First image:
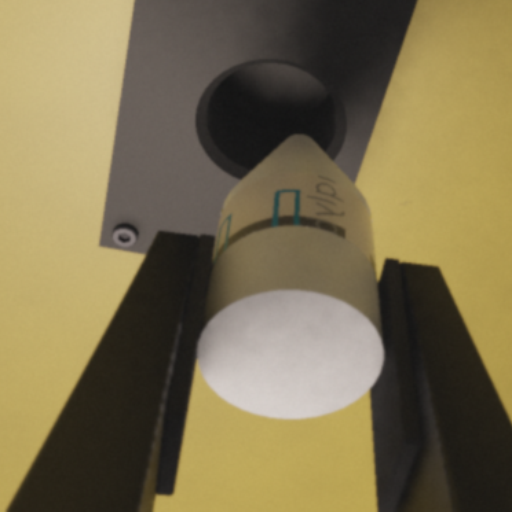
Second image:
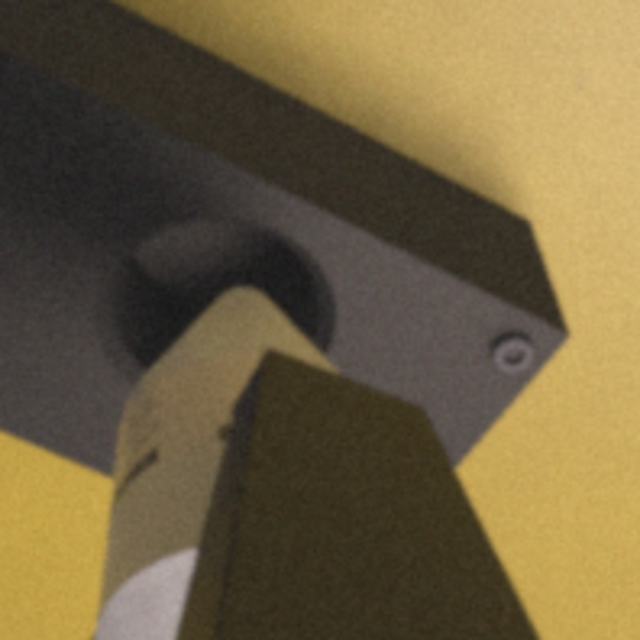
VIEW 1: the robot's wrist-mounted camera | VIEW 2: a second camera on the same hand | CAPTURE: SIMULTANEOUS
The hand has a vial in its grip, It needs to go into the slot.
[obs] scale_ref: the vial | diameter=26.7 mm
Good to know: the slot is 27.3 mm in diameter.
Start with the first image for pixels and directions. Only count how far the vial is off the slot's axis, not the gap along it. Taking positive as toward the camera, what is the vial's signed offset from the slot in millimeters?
-2 mm
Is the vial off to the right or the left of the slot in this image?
The right
